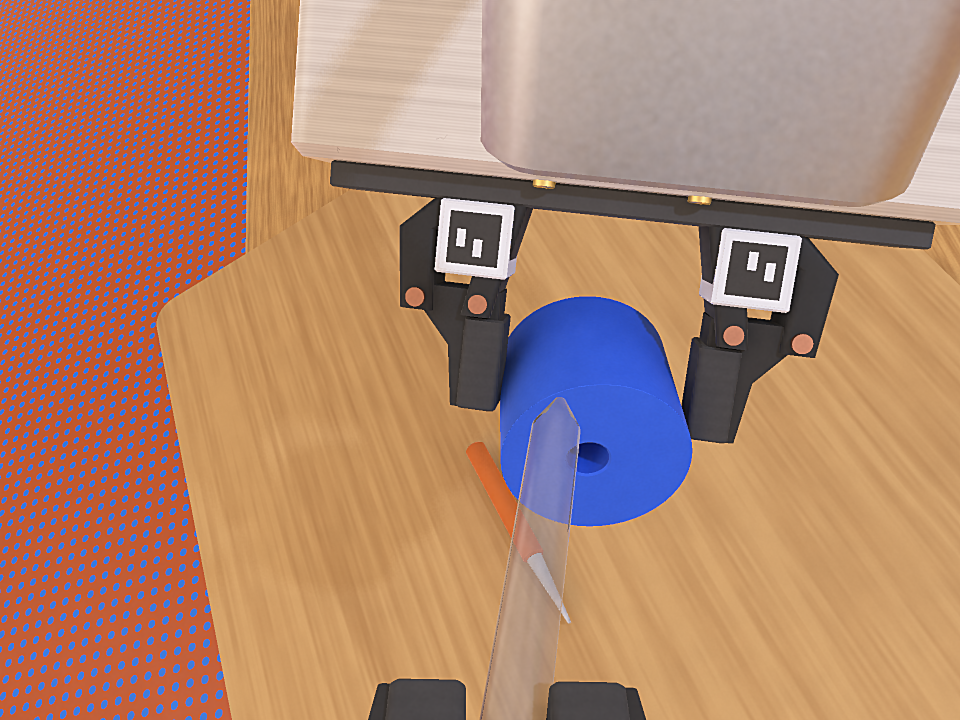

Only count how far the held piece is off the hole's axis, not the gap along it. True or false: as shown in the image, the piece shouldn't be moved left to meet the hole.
True
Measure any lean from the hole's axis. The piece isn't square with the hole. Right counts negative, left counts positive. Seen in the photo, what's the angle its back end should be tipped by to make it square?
-9.2°
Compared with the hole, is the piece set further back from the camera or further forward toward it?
Further forward
